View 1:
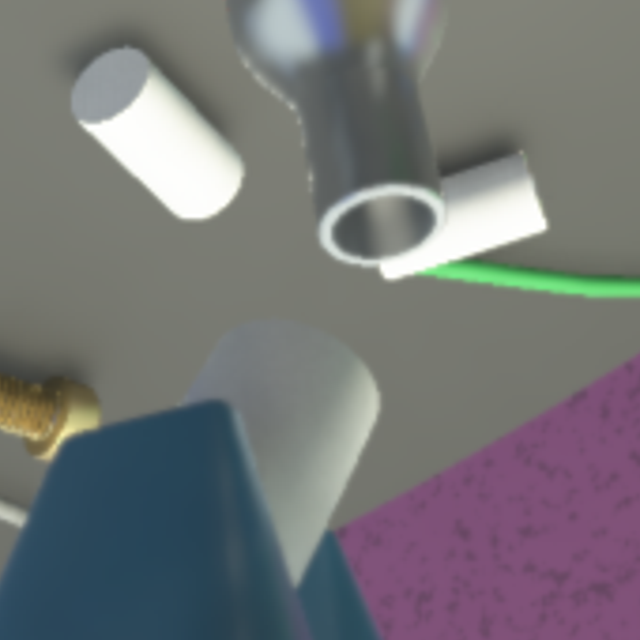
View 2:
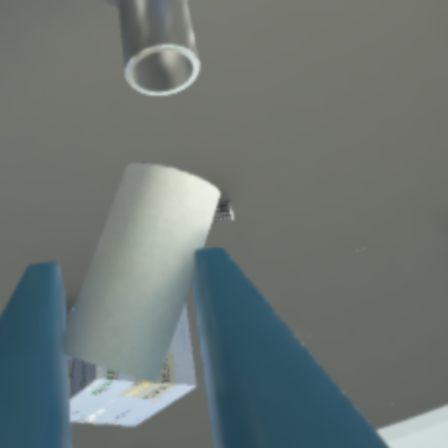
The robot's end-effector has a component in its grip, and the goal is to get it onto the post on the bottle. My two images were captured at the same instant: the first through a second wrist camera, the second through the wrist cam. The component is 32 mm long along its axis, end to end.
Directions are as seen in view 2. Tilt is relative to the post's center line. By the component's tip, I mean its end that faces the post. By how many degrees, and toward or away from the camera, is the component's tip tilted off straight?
18 degrees, toward the camera.
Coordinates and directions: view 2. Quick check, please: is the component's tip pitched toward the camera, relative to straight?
Yes
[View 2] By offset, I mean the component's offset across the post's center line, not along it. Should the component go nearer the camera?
Yes
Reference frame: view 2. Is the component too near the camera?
No
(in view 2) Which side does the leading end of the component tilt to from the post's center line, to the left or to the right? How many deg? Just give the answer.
Right, 25 degrees
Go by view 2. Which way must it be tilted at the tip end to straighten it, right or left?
left
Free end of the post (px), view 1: [383, 227]
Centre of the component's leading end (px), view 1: [294, 385]
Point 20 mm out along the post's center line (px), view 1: [420, 411]
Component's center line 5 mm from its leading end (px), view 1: [275, 421]
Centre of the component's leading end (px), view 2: [173, 180]
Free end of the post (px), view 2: [162, 72]
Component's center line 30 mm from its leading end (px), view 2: [110, 359]
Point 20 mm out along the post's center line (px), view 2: [178, 173]
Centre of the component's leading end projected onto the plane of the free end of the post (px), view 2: [163, 112]
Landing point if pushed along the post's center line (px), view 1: [277, 260]
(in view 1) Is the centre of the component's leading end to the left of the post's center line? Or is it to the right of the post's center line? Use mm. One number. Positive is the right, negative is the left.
-10.2
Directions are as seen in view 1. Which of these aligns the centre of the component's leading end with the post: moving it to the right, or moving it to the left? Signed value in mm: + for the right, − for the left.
10.2
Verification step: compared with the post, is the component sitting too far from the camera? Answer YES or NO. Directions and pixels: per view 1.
YES
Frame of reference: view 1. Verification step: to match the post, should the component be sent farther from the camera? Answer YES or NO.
NO
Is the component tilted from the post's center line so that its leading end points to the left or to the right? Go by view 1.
Right
